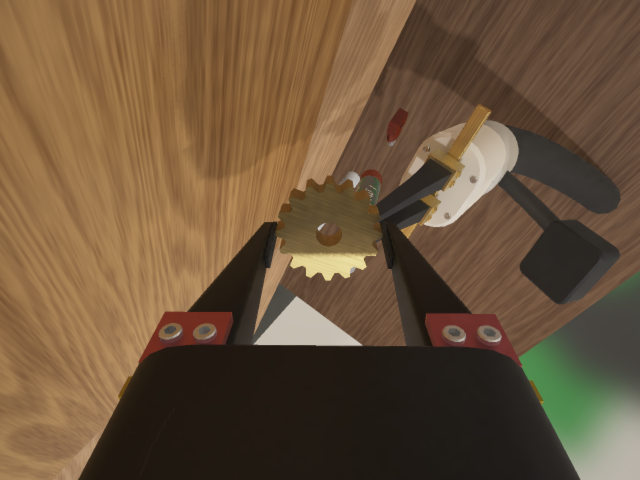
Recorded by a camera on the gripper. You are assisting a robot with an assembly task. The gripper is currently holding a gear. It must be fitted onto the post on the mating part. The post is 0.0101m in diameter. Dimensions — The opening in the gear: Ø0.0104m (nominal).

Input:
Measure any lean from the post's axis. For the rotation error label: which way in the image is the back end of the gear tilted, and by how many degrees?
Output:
Right, 10°
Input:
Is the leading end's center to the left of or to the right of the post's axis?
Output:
left
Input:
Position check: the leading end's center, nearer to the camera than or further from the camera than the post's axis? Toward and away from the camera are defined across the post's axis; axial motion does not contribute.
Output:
nearer
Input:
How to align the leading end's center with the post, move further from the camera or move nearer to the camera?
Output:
further
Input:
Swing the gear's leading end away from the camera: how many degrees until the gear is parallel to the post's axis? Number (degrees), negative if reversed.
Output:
-13
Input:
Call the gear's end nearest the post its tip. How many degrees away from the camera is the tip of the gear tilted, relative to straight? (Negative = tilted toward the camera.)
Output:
13°
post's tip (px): (344, 267)
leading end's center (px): (328, 224)
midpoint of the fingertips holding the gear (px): (328, 226)
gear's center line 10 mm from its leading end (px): (328, 234)
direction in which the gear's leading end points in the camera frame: [0.02, -0.42, 0.91]
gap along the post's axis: 6 mm
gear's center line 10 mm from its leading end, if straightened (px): (323, 237)
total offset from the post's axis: 28 mm
